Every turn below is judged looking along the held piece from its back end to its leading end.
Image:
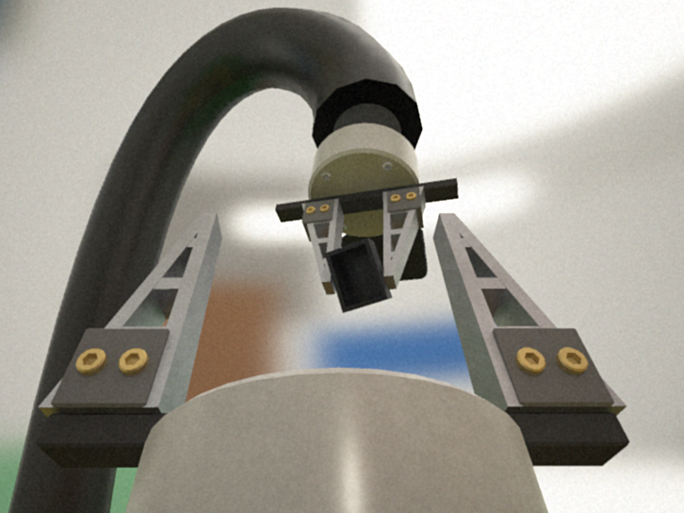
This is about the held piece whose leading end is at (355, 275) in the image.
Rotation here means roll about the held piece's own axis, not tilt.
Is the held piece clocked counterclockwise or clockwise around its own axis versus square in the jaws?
clockwise
